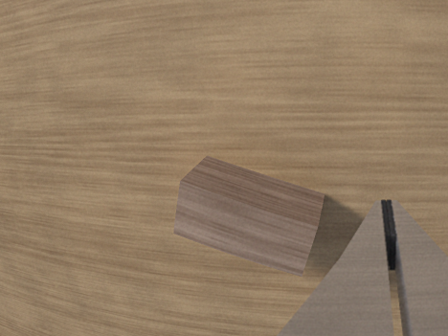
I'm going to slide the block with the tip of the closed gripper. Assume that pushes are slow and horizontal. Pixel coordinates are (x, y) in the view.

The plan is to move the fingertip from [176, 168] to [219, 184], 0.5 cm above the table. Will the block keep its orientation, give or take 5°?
Yes
